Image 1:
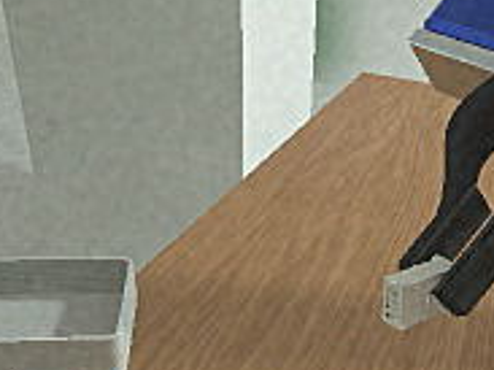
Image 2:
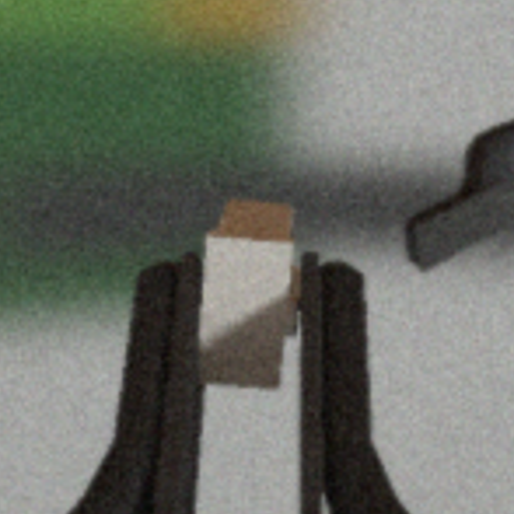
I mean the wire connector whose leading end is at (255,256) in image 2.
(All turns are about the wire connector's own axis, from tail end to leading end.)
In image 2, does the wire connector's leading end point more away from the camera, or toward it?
away

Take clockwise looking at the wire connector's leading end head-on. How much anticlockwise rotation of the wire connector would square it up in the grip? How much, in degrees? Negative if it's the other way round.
-5.0
